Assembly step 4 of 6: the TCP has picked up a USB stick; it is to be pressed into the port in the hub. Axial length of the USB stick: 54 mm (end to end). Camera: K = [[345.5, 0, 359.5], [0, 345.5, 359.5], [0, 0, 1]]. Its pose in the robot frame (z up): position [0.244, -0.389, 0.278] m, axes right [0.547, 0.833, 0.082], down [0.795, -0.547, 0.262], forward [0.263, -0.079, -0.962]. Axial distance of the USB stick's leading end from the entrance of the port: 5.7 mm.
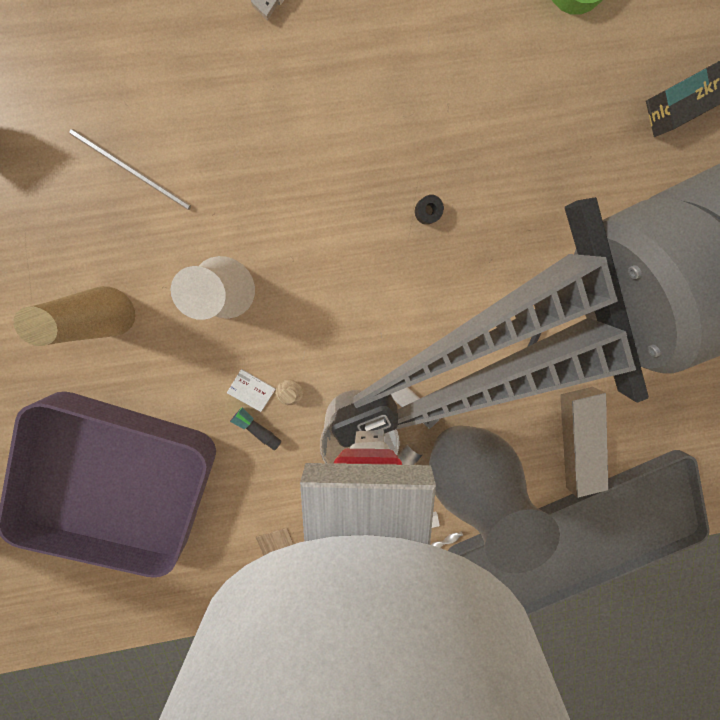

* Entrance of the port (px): (374, 425)
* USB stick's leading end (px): (370, 434)
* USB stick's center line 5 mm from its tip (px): (370, 440)
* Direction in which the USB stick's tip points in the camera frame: [0.06, -0.32, 0.95]
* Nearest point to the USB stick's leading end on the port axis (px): (373, 432)
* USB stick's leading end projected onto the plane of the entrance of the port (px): (371, 427)
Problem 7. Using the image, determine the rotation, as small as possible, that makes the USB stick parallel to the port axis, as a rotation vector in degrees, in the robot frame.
[4, 1, 0]
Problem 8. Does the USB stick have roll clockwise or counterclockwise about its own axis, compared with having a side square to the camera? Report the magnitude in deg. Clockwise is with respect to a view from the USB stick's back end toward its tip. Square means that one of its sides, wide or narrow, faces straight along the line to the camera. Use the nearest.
8.2° counterclockwise
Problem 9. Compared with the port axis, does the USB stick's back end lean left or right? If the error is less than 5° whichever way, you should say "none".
none
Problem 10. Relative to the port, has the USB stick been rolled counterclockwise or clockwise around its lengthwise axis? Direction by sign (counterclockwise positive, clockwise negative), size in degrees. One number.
-20.9
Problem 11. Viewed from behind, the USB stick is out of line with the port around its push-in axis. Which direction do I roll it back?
Counterclockwise
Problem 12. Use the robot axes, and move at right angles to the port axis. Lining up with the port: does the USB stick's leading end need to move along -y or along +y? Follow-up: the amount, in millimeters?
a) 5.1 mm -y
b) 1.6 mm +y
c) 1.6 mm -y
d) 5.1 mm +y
b
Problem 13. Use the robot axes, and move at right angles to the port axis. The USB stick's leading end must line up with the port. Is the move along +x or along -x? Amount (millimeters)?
0.2 mm -x
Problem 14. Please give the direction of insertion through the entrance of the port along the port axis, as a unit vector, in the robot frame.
[0.00, 0.21, -0.98]
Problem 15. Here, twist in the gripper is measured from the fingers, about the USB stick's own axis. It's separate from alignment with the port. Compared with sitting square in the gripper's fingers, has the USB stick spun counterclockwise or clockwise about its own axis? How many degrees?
6.3° counterclockwise
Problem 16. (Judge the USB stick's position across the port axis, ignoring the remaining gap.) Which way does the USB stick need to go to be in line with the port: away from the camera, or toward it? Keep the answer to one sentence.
It needs to go toward the camera.
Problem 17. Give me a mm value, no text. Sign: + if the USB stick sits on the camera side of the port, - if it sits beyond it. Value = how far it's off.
-1.2
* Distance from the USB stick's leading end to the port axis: 1.7 mm
